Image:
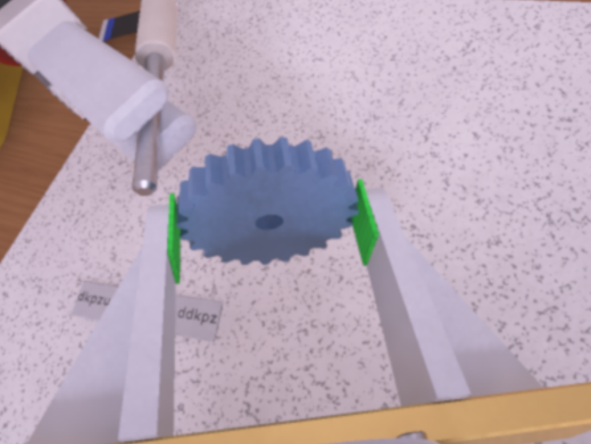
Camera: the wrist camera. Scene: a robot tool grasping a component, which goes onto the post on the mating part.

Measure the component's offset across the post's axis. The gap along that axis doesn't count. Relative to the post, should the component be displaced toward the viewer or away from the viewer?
Away from the viewer

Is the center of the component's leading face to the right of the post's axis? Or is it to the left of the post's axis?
right

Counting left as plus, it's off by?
-31 mm
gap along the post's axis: 5 mm
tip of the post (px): (144, 192)
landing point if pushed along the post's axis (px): (263, 178)
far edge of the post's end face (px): (145, 196)
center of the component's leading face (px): (265, 195)
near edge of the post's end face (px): (143, 187)
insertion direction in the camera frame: [-0.12, -0.73, 0.67]
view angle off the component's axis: 56°
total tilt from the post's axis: 0°
